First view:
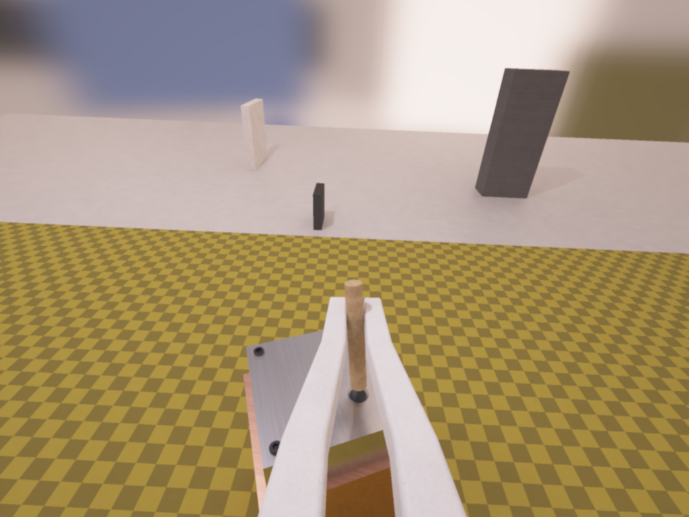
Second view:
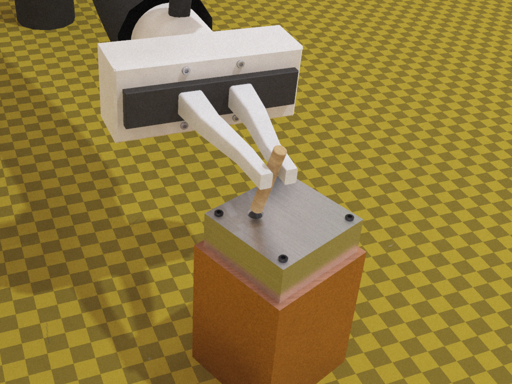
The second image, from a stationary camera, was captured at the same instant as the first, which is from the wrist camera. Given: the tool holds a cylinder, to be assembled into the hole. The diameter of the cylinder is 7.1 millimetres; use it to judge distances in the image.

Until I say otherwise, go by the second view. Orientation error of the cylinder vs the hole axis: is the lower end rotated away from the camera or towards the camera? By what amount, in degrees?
12° away
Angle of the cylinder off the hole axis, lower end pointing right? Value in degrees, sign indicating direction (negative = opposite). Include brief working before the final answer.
Lower end at (256,208)
30 mm back along its center line: (271,172)
If it were straight, that would be at (260,162)
The difference has a component of 11.8 px right
At about 1.94 px/mm, that's 11.8 / 1.94 = 6.1 mm
Its rear end leans asin(6.1 / 30) = 12° that way, so its lower end points left
Answer: -12
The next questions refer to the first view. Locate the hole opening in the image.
(358,393)
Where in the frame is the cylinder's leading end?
(358,386)
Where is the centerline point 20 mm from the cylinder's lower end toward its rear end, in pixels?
(356,344)
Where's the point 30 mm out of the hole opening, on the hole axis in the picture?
(362,343)
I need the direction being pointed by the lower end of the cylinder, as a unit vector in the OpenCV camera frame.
[0.05, 0.96, 0.28]
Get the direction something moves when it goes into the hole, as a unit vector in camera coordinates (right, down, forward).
[-0.03, 0.84, 0.53]
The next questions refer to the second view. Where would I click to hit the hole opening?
(255,213)
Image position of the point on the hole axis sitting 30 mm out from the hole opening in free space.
(259,168)
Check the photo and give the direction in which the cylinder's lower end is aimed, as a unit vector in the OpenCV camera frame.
[-0.25, 0.64, 0.72]
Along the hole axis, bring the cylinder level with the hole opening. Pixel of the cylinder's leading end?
(256,214)
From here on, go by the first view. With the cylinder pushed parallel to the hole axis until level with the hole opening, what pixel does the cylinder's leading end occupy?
(358,392)
